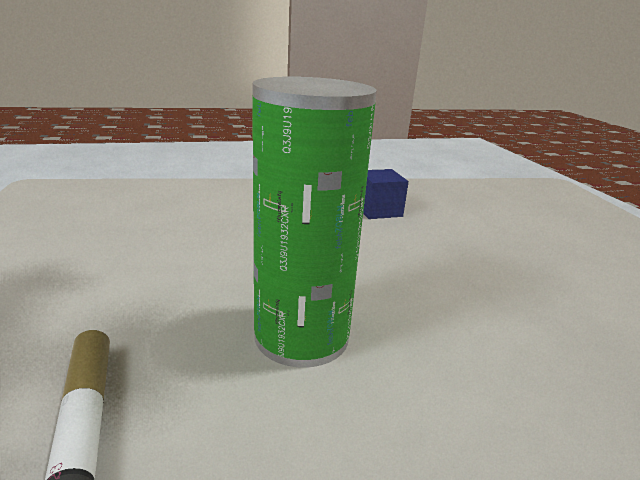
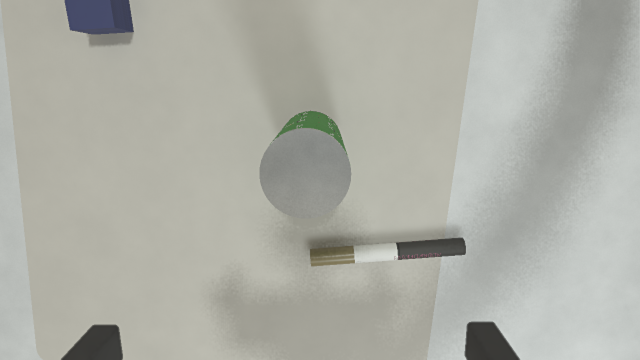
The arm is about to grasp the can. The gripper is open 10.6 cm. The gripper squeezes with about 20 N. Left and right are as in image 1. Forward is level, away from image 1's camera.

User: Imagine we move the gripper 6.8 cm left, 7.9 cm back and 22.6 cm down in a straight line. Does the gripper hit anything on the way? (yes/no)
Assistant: no
